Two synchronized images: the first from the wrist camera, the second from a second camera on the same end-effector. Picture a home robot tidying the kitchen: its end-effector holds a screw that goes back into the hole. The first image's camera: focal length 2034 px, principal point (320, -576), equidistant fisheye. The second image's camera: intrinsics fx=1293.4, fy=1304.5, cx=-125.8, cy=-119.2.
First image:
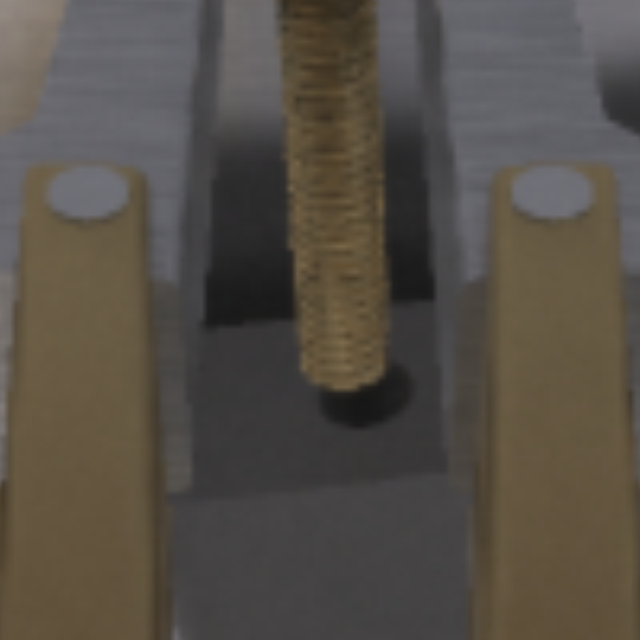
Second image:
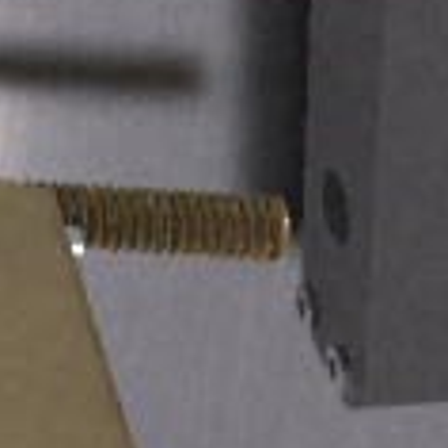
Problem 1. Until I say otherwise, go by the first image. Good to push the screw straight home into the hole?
No. Tilt the screw's rear end 8.4 deg left, pivoting on its tip. Shift the screw 1 mm right and 3 mm farther from the camera. Then guide it straight in.

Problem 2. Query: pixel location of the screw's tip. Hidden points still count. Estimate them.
(344, 362)

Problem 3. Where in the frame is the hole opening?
(365, 392)

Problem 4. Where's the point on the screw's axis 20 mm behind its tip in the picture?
(336, 195)

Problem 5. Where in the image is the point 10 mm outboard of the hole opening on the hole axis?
(346, 319)

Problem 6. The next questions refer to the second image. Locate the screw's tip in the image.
(280, 229)

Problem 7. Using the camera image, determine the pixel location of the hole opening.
(335, 206)

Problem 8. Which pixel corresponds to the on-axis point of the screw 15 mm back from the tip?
(153, 221)

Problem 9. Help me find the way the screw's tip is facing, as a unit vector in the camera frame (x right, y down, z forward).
[1.00, 0.07, 0.01]

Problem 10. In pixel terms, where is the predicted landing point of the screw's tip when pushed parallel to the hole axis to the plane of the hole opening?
(344, 225)

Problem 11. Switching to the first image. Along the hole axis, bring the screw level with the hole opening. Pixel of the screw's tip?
(359, 416)
